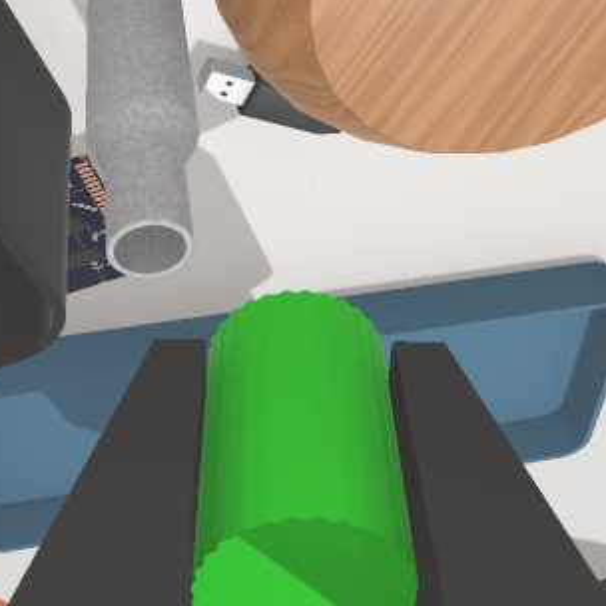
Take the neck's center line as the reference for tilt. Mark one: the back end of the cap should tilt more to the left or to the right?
right

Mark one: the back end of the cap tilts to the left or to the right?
left

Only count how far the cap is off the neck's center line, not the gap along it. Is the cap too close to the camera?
Yes.

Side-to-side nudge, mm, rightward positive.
-13.6 mm

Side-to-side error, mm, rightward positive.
13.6 mm

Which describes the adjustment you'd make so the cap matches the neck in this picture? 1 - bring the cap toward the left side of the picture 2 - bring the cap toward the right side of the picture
1

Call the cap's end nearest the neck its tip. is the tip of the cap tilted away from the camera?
yes

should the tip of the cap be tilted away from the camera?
no

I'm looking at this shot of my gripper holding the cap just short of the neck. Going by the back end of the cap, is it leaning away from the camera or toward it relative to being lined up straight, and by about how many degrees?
Toward the camera, 11°
